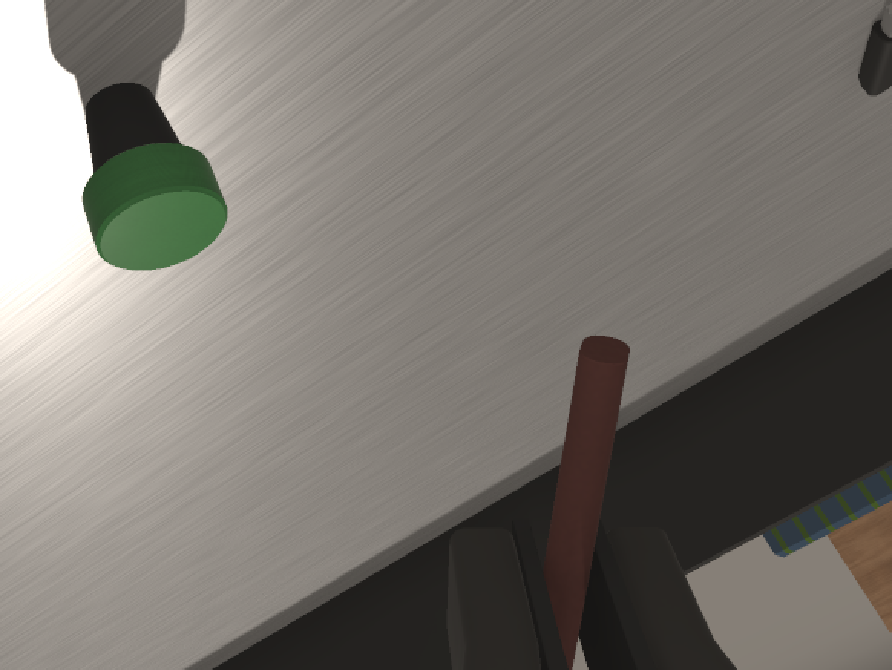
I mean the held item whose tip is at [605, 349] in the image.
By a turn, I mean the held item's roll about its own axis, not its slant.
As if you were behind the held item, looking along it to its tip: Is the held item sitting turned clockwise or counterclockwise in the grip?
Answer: Counterclockwise

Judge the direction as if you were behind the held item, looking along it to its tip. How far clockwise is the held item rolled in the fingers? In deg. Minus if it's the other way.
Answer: -20
